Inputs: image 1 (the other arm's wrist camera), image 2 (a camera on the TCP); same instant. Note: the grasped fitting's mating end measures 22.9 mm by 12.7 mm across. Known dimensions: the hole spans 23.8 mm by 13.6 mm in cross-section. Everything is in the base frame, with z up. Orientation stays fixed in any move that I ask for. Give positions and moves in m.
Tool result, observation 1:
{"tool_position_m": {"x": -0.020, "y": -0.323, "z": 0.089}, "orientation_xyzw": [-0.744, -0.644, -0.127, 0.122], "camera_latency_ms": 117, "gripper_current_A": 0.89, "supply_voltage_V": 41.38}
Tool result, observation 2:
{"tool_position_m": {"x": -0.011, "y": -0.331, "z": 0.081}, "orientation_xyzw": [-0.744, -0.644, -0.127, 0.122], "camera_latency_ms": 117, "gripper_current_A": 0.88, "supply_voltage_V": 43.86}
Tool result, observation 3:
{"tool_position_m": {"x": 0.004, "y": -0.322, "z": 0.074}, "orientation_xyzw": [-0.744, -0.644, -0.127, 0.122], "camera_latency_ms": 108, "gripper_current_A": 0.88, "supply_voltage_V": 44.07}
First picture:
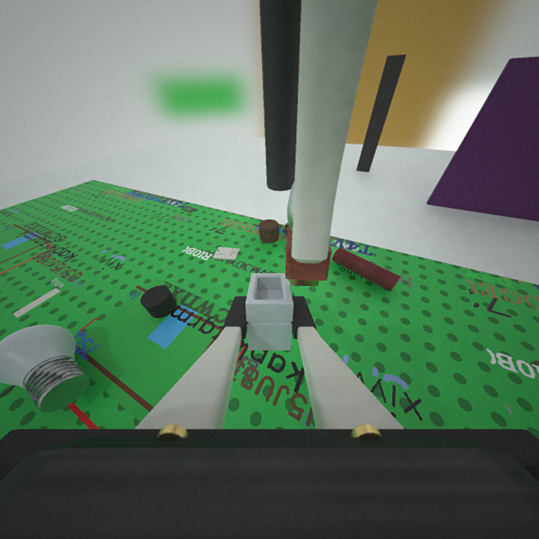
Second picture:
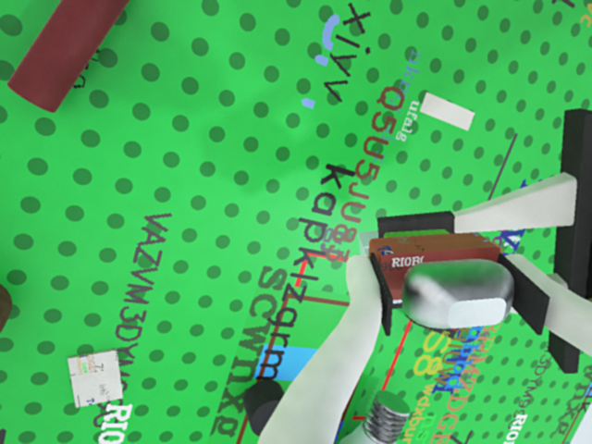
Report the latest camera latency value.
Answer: 108 ms

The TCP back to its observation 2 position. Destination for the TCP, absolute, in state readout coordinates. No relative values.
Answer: {"x": -0.011, "y": -0.331, "z": 0.081}
